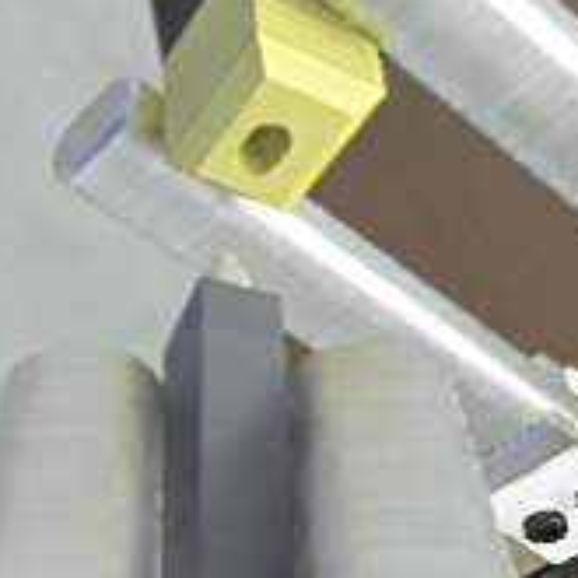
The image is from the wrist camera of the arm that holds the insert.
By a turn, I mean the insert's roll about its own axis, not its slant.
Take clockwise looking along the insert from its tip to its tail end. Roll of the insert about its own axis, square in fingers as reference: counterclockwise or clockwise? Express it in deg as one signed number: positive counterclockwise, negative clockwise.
21

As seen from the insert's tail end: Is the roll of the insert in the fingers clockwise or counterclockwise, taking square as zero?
Clockwise
